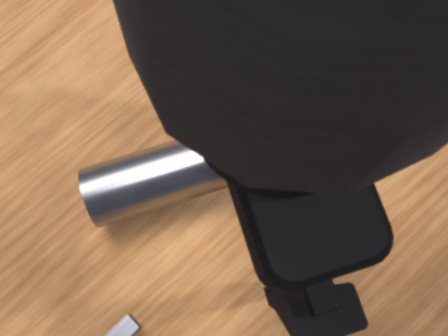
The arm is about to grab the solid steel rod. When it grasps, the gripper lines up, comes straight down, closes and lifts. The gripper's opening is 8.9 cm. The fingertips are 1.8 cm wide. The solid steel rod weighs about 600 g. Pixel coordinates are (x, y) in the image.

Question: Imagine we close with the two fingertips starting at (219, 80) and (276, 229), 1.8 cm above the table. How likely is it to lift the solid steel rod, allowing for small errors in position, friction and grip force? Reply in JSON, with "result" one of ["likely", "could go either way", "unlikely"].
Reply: {"result": "could go either way"}
